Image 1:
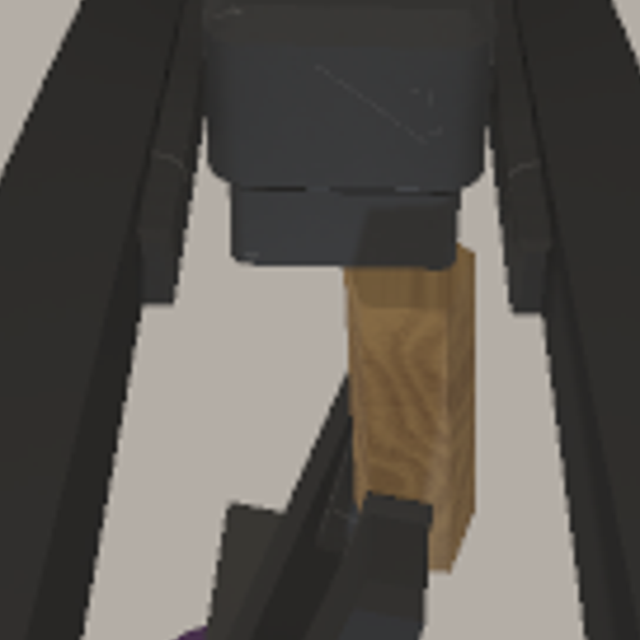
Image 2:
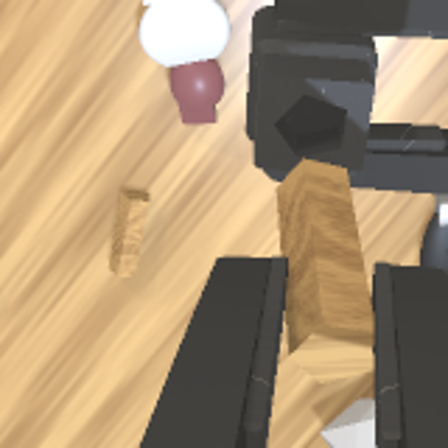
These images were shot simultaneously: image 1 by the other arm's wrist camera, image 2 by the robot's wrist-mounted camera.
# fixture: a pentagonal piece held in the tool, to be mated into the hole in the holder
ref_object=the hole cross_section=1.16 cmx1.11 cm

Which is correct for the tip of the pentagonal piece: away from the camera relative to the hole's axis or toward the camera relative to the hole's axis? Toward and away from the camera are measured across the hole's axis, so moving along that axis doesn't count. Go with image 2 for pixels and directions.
Away

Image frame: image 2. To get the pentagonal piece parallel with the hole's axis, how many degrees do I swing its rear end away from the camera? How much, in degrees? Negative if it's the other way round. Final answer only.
-4

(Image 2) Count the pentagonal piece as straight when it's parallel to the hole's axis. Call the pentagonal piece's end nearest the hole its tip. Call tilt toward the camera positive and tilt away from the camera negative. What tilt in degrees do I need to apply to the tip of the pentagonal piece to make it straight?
-4°

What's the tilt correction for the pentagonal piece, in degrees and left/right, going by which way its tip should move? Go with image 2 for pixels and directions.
2° right

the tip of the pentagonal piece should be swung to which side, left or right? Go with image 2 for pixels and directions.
right

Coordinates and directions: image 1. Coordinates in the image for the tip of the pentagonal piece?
(407, 265)

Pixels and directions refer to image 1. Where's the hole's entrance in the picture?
(345, 183)

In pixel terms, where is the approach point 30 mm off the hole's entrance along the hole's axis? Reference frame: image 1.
(339, 430)

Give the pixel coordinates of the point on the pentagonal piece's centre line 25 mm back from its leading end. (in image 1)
(413, 473)

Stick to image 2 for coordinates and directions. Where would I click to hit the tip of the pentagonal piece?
(314, 186)

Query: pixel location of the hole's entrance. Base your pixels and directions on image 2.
(312, 127)

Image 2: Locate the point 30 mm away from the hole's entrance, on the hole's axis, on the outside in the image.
(323, 253)

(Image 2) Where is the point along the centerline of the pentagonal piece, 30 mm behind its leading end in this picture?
(334, 342)

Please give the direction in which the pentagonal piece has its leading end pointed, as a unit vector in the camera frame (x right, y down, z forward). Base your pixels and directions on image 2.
[-0.08, -0.60, 0.80]

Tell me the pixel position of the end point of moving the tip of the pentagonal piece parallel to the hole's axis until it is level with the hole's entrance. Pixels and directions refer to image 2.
(312, 155)

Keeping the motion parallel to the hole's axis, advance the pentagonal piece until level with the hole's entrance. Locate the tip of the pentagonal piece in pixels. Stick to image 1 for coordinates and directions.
(411, 188)
